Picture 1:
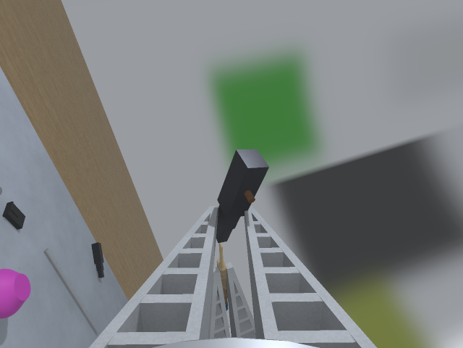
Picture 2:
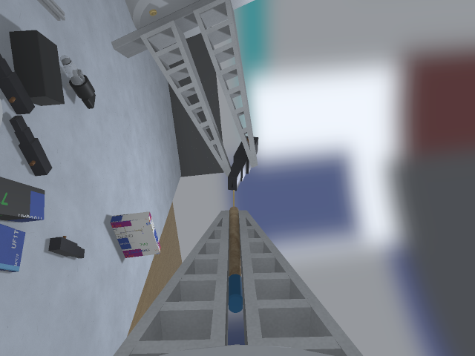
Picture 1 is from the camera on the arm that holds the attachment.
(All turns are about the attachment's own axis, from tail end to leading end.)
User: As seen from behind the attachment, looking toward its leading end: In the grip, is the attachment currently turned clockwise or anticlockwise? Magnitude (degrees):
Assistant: anticlockwise, 23°
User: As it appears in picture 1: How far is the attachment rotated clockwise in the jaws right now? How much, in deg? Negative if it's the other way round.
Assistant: -23
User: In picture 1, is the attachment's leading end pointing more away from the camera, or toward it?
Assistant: away
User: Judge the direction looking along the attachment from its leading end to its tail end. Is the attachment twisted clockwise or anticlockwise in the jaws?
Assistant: clockwise
